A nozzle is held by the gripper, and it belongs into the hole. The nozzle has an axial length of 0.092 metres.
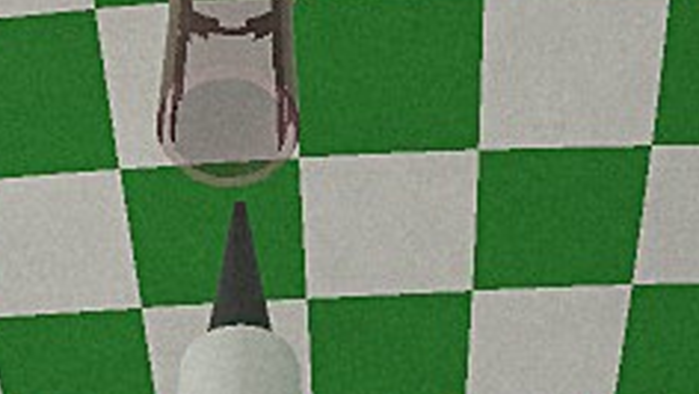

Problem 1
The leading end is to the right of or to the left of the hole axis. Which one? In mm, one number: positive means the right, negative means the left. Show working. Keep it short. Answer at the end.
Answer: Leading end at (239, 206), hole at (228, 128)
Gap along the axis ≈ 10.6 mm
Pushed straight in, it lands at (240, 157)
Its miss has a component of 12.5 px to the right
Scale that way ≈ 8.31 px/mm
Offset = 12.5 / 8.31 = 1.5 mm
Final answer: 1.5
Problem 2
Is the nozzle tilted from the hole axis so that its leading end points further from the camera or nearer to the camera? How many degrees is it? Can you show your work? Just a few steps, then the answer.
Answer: Leading end at (239, 206)
30 mm back along its center line: (239, 365)
If it were straight, that would be at (238, 381)
The difference has a component of 15.1 px nearer to the camera
At about 7.74 px/mm, that's 15.1 / 7.74 = 2.0 mm
Its rear end leans asin(2.0 / 30) = 4° that way, so its leading end points further from the camera
Final answer: further, 4°
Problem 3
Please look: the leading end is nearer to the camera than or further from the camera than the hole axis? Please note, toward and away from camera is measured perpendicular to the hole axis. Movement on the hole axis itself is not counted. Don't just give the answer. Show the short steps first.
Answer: Leading end at (239, 206), hole at (228, 128)
Gap along the axis ≈ 10.6 mm
Pushed straight in, it lands at (240, 157)
Its miss has a component of 28.4 px further from the camera
Scale that way ≈ 7.03 px/mm
Offset = 28.4 / 7.03 = 4.0 mm
Final answer: further
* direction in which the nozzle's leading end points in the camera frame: [0.00, -0.65, 0.76]
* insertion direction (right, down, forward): [0.00, -0.70, 0.71]
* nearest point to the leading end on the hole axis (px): (227, 176)
